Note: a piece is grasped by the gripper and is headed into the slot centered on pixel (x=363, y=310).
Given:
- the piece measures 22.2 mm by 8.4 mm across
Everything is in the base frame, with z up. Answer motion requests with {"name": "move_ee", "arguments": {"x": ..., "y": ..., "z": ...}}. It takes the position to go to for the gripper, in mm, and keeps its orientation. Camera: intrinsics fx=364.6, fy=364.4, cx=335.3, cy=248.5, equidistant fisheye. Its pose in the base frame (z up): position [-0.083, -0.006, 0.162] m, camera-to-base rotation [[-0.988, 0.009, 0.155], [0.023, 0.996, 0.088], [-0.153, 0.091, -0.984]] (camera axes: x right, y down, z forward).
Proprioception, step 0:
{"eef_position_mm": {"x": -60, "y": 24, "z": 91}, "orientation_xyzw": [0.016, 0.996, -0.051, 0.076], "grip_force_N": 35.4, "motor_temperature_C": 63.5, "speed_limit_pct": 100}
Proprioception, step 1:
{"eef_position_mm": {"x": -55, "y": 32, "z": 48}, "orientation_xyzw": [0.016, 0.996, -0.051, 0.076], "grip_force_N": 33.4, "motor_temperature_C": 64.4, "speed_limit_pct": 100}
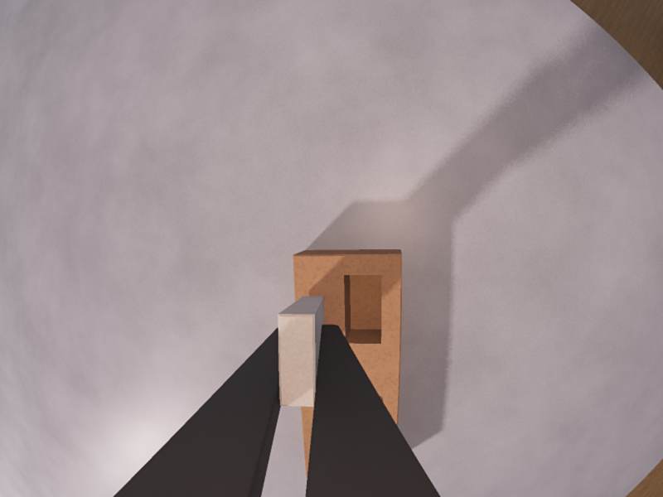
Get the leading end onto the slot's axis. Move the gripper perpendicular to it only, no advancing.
{"name": "move_ee", "arguments": {"x": -75, "y": 27, "z": 48}}
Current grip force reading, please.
33.4 N
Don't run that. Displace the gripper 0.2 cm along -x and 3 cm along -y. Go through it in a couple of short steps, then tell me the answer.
Now at {"x": -55, "y": 32, "z": 48}
Move by {"x": -2, "y": -30, "z": 0}
x: -55 - 2 = -57
y: 32 - 30 = 2
z: 48 + 0 = 48
Final answer: {"name": "move_ee", "arguments": {"x": -57, "y": 2, "z": 48}}
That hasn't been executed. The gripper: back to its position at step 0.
{"name": "move_ee", "arguments": {"x": -60, "y": 24, "z": 91}}
